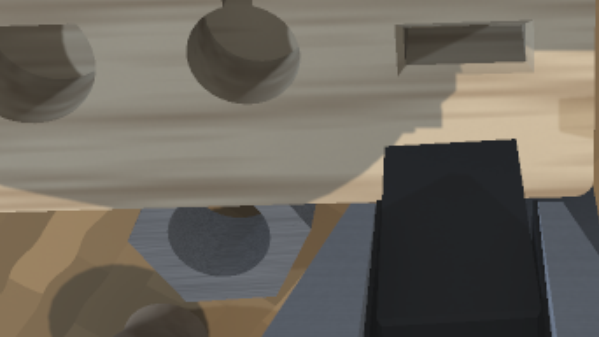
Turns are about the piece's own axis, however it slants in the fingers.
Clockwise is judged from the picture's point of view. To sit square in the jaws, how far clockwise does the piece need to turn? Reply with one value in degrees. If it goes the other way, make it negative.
+2
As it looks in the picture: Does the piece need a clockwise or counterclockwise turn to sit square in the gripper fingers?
clockwise
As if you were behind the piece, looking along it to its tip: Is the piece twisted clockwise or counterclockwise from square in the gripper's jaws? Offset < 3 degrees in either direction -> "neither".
neither
